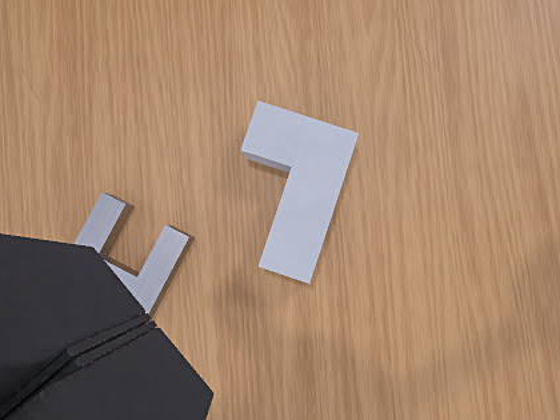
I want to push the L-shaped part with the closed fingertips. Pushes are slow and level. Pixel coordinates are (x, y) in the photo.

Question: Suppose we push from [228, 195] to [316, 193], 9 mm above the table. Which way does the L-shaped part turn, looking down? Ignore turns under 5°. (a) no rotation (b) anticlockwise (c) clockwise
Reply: b
